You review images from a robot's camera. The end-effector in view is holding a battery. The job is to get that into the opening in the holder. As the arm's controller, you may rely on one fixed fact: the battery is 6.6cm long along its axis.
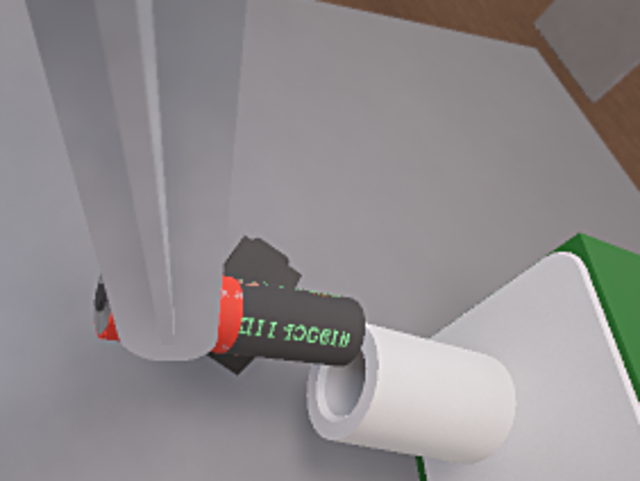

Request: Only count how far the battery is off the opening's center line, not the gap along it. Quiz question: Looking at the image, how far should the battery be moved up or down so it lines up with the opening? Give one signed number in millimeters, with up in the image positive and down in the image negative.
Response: -12.5 mm
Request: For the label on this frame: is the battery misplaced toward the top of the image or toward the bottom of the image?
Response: Top
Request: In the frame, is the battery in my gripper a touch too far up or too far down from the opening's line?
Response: up
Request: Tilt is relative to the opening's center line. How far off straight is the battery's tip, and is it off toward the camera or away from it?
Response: 4°, away from the camera
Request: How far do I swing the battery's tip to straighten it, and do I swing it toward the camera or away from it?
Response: 4°, toward the camera
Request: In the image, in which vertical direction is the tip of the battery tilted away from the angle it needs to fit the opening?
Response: Up
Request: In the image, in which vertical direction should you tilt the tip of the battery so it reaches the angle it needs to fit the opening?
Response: Down
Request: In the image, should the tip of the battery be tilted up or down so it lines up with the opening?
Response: down
